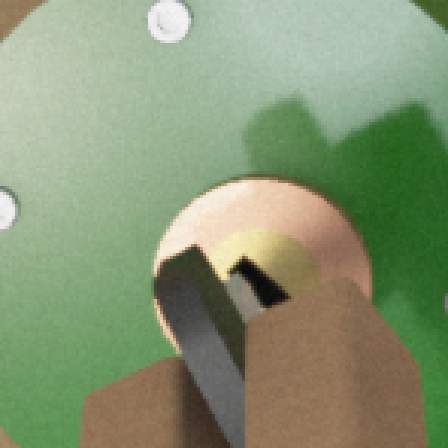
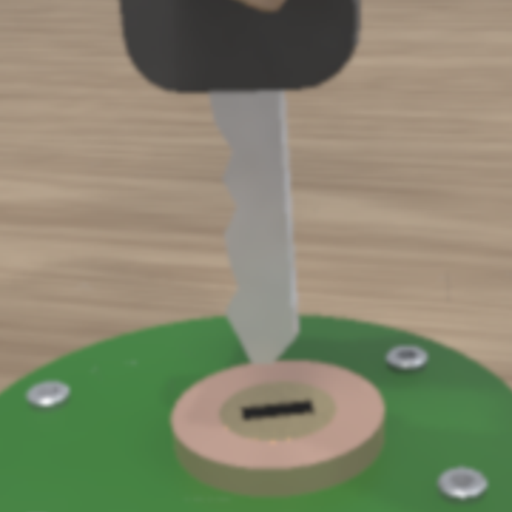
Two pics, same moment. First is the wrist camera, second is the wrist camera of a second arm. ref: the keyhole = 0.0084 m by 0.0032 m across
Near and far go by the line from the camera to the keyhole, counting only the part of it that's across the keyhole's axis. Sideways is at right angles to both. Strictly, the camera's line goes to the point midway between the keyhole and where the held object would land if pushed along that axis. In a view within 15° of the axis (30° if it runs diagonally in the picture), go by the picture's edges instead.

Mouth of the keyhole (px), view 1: [261, 288]
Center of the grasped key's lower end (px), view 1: [245, 300]
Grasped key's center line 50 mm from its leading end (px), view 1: [237, 403]
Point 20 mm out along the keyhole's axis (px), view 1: [242, 338]
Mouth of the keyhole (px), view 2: [277, 410]
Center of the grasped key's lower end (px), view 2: [264, 359]
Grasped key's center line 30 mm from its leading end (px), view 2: [244, 83]
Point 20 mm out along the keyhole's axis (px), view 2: [267, 249]
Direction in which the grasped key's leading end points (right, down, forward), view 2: [0.06, 0.91, 0.42]
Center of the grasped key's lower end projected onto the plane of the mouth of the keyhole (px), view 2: [268, 413]
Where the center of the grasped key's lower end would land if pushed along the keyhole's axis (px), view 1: [251, 284]
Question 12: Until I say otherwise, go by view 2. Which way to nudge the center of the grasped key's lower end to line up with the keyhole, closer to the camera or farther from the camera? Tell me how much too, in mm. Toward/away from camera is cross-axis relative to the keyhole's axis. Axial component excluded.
Farther, 0.5 mm
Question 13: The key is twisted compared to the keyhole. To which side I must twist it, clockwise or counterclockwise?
Counterclockwise
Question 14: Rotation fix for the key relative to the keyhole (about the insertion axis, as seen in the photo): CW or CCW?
CCW
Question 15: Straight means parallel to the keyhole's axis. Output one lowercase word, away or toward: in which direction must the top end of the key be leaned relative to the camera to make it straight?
toward
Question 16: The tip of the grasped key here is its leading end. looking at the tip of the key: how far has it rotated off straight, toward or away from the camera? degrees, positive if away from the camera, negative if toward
-8°
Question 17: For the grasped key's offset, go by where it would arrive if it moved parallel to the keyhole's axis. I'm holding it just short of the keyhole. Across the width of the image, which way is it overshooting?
To the left.
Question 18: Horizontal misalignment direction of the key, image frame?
left
